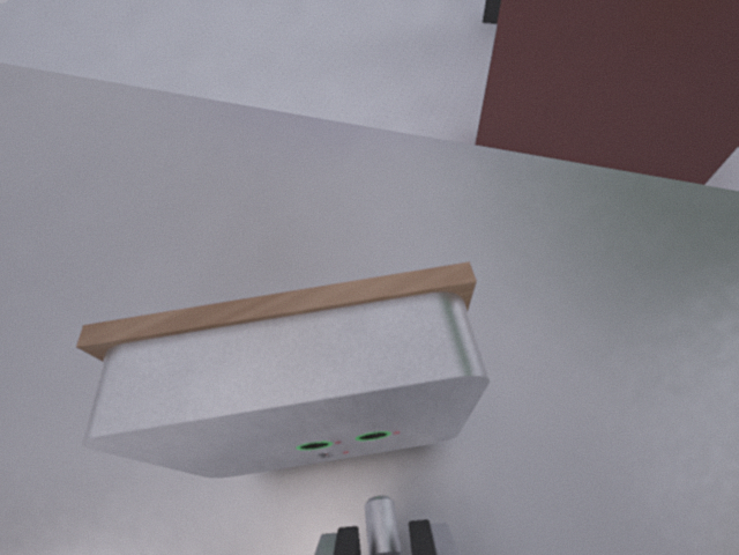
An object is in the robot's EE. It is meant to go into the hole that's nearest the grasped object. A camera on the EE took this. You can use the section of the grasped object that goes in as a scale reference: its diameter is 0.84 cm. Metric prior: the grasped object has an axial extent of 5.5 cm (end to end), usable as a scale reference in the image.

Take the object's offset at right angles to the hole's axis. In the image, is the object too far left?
Yes
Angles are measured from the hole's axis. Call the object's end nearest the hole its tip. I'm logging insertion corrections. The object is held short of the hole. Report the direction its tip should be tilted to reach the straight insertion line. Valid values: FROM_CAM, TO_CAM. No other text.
TO_CAM
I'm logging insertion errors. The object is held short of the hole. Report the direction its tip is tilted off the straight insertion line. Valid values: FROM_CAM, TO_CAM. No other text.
FROM_CAM
